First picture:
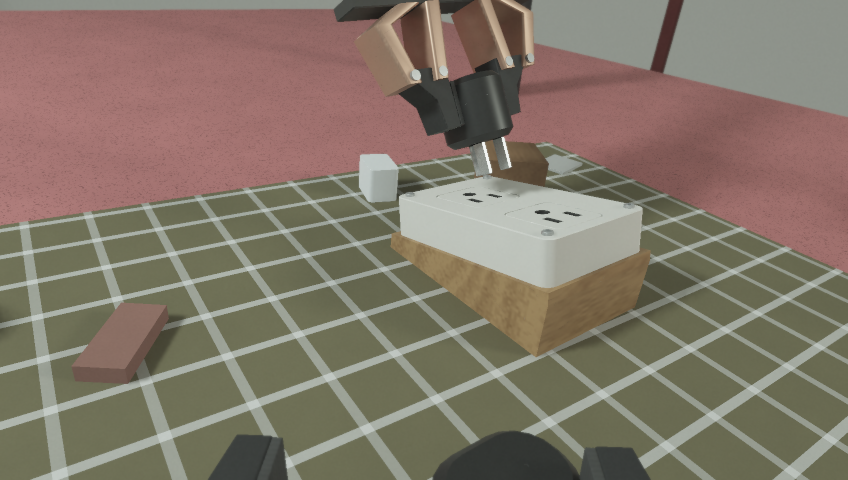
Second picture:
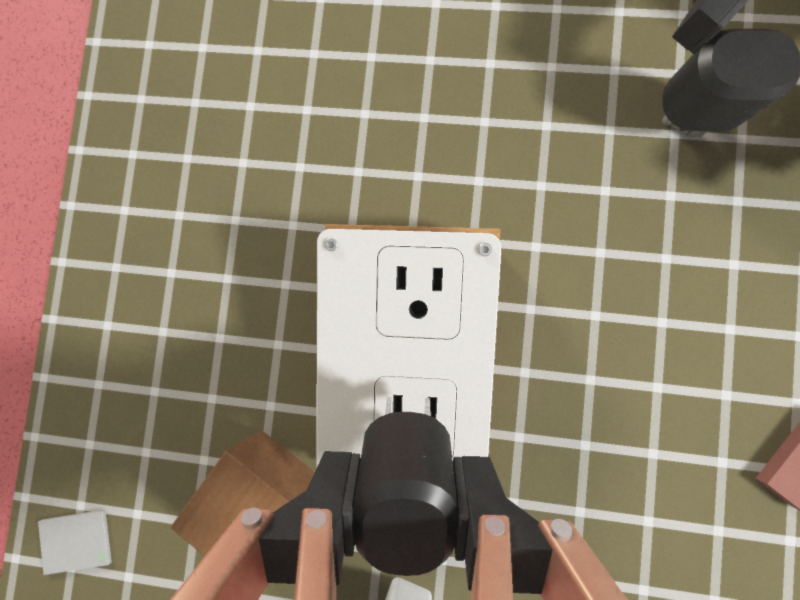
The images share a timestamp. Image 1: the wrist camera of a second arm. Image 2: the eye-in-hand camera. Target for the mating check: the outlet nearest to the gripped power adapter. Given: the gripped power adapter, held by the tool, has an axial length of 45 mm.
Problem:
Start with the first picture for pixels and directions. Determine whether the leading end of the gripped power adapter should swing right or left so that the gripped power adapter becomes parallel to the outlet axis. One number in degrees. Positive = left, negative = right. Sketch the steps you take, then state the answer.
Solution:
Leading end at (489,173)
30 mm back along its center line: (473,111)
If it were straight, that would be at (488,109)
The difference has a component of 15.7 px left
At about 2.15 px/mm, that's 15.7 / 2.15 = 7.3 mm
Its rear end leans asin(7.3 / 30) = 14° that way, so its leading end points right
=> +14
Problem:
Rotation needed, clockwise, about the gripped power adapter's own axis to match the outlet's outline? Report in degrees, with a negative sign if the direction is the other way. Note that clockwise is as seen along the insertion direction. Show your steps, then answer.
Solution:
Across its leading end, its midline runs from (478,176) to (499,170)
Matched to the outlet, that would run from (478,176) to (499,170)
So it's rolled about 0°
=> 0
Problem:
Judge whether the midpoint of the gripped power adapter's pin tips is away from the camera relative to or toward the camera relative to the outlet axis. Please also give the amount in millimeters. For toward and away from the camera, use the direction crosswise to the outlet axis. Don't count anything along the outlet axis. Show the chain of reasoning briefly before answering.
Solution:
The first picture: leading end at (489,173), outlet at (477,196)
The second picture: leading end at (407,416), outlet at (414,420)
Let g be the gap along the axis, d the offset away from the first picture's camera, and s the offset to the right in the first picture
s ≈ 5.8 mm
In the first picture it looks 10.8 mm out along the axis: 0.97 g + 0.25 d = 10.8
In the second picture it looks -2.4 mm across the axis (right is positive): -0.62 d - 0.78 s = -2.4
Solving: g = 12.0 mm, d = -3.4 mm
=> Toward, 3.4 mm
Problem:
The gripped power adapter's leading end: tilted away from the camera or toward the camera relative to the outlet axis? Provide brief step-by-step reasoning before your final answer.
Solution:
If it were straight, the gripped power adapter would be seen about 78° from end-on
It's seen about 88° from end-on
Its rear end leans 88 - 78 = 10° away from the camera, so its leading end points toward the camera
=> Toward
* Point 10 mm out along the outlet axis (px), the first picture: (477,176)
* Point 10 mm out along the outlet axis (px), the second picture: (412,432)
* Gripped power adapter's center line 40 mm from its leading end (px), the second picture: (405,521)
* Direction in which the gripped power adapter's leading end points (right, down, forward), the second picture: [0.03, -0.43, 0.90]
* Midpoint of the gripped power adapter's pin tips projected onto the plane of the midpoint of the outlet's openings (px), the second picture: (409,402)
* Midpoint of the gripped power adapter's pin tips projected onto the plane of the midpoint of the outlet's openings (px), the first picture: (489,197)
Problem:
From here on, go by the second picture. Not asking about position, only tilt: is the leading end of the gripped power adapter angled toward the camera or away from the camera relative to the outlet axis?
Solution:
Toward
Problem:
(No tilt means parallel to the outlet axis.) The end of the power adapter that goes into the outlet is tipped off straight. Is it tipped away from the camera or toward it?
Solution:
toward
